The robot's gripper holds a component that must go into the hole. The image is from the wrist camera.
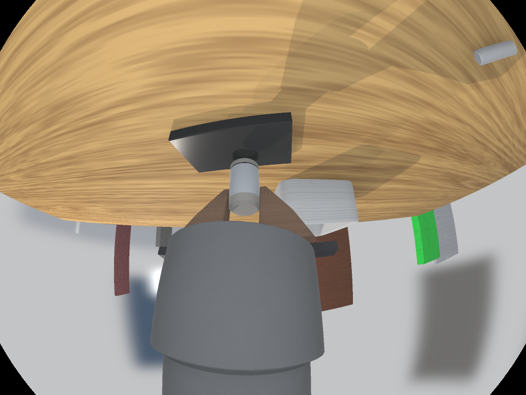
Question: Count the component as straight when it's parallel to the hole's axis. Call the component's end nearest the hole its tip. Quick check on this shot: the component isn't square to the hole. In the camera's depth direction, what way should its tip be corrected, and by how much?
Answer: Toward the camera, 11°
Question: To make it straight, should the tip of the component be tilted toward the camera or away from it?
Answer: The tip should be tilted 11° toward the camera.
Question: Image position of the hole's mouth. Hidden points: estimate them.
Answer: (245,156)
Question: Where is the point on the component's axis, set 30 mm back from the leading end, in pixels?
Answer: (244,199)
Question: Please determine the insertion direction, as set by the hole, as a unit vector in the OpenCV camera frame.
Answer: [-0.04, -0.95, 0.32]
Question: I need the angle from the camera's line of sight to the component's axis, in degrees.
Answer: 50°
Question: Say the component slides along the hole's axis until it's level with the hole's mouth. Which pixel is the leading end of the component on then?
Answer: (244,155)
